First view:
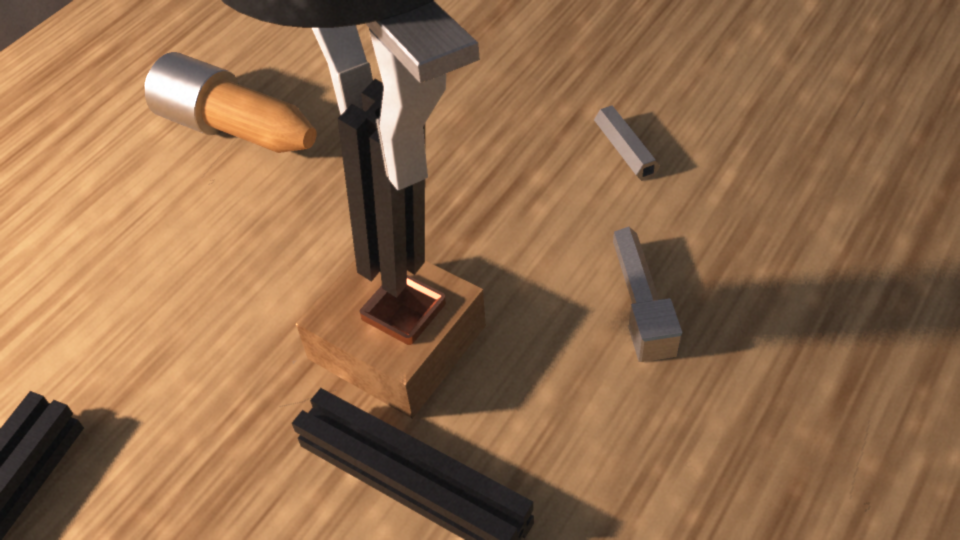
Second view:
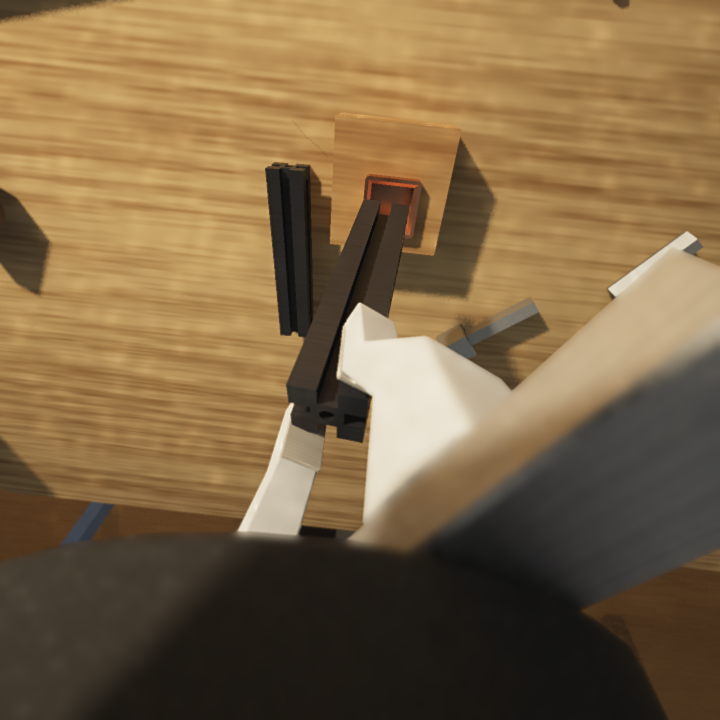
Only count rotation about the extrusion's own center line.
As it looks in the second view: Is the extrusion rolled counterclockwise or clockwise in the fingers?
counterclockwise

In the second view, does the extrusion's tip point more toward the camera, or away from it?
away

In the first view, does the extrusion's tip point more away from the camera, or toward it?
away
